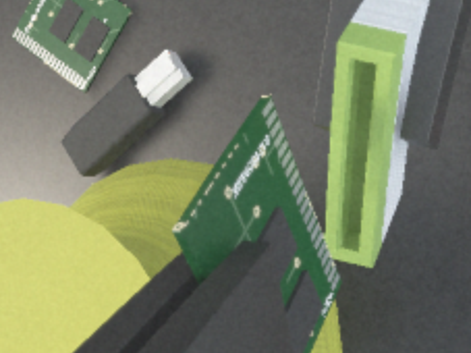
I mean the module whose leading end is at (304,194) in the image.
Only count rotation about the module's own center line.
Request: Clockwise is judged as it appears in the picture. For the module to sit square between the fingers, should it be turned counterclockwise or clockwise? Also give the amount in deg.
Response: clockwise, 4.1 degrees
